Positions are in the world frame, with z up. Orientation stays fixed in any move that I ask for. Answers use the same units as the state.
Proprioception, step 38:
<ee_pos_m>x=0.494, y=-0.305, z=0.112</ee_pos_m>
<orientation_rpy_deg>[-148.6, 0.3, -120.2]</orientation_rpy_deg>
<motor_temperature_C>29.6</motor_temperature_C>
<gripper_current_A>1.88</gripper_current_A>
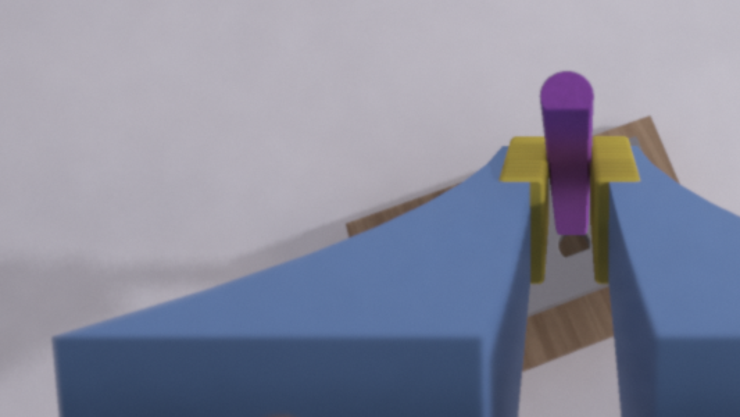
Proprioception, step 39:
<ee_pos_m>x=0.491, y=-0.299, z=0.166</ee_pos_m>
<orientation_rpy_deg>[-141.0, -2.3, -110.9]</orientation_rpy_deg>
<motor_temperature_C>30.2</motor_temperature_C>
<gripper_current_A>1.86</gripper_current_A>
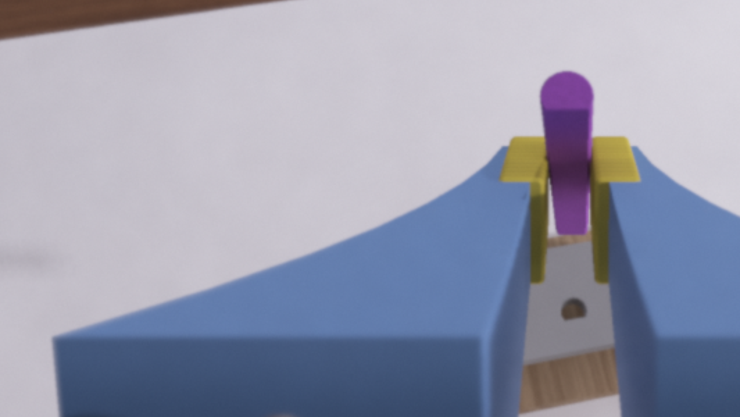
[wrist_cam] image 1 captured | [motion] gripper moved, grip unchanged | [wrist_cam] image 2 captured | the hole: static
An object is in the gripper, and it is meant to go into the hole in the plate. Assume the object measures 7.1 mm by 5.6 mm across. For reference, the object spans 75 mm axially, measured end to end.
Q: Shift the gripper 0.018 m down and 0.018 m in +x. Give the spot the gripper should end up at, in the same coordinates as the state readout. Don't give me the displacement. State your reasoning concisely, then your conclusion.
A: Now at x=0.491, y=-0.299, z=0.166
Move by x=0.018, y=0.000, z=-0.018
x: 0.491 + 0.018 = 0.509
y: -0.299 + 0.000 = -0.299
z: 0.166 - 0.018 = 0.148
Answer: x=0.509, y=-0.299, z=0.148
